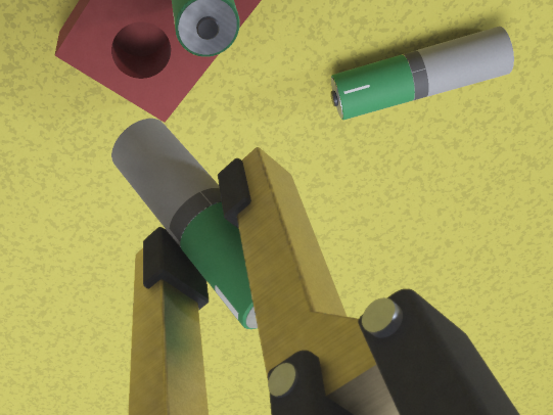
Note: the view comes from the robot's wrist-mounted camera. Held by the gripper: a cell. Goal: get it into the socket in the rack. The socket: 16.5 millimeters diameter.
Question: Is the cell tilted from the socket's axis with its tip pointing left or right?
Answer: left
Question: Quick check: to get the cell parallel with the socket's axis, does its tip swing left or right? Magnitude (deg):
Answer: 30° right
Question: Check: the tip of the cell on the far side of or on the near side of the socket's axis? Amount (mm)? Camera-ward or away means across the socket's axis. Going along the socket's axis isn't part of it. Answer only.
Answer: 1 mm to the far side
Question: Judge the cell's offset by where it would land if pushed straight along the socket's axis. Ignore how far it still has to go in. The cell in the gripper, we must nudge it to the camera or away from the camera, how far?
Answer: To the camera, 1 mm.
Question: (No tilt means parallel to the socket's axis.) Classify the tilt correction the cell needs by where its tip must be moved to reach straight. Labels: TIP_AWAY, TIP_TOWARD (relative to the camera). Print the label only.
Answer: TIP_AWAY
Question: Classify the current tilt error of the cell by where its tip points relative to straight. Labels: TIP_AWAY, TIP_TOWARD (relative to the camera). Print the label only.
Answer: TIP_TOWARD
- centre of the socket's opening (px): (141, 50)
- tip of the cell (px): (138, 143)
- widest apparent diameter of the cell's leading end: 64 px
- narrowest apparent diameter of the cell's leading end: 40 px
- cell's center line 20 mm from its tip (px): (187, 201)
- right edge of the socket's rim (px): (171, 50)
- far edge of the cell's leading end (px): (136, 167)
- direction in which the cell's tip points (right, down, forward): [-0.52, -0.67, 0.53]
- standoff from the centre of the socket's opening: 49 mm
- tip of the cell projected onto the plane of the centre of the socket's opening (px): (136, 53)
